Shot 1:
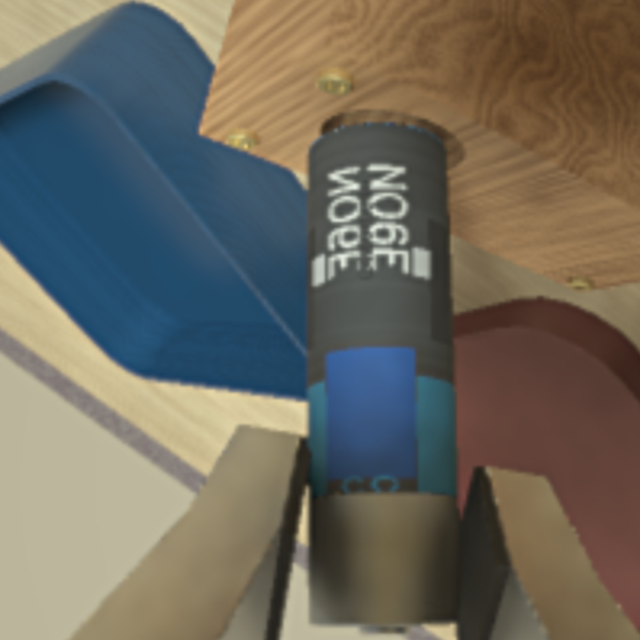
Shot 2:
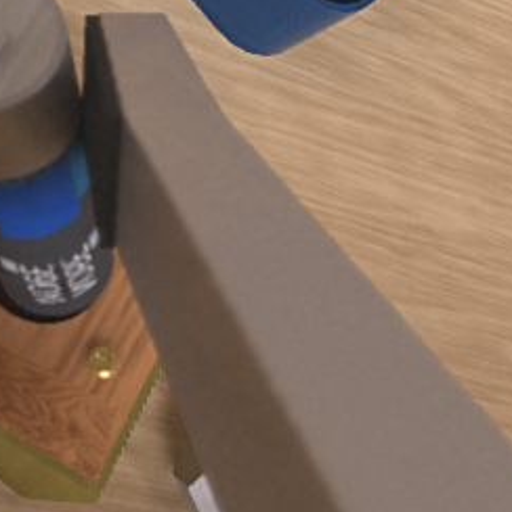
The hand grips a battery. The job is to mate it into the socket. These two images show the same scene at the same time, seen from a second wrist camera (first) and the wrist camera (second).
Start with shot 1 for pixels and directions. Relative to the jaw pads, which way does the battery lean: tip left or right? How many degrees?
left, 10 degrees
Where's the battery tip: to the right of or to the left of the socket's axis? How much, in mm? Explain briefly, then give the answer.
Tip at [377, 152], socket at [392, 144]
Gap along the axis ≈ 1.9 mm
Pushed straight in, it lands at [379, 142]
Its miss has a component of 12.9 px left
Scale that way ≈ 6.58 px/mm
Offset = 12.9 / 6.58 = 2.0 mm
Answer: left, 2.0 mm
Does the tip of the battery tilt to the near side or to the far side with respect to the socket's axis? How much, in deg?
far side, 3 degrees
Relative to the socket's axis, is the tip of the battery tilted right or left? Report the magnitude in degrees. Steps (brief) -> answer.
Tip at [377, 152]
50 mm back along its center line: [382, 480]
If it were straight, that would be at [318, 477]
The difference has a component of 63.0 px right
At about 7.16 px/mm, that's 63.0 / 7.16 = 8.8 mm
Its back end leans asin(8.8 / 50) = 10° that way, so its tip points left
Answer: left, 10 degrees
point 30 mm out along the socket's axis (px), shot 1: [358, 330]
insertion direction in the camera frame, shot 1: [0.16, -0.98, 0.09]
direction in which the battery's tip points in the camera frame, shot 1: [-0.02, -0.99, 0.12]
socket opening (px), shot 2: [44, 264]
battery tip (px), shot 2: [55, 259]
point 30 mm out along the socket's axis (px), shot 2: [51, 182]
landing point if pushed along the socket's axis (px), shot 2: [55, 264]
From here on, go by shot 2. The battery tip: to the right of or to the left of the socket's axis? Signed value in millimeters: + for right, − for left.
+1.9
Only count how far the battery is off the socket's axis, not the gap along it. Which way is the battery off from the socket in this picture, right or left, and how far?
Right, 1.9 mm
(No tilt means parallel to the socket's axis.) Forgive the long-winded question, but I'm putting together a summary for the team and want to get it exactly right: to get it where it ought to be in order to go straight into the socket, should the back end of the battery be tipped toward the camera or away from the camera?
Away
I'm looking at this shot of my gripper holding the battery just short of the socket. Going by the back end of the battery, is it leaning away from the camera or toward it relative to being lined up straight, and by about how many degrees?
Toward the camera, 4°
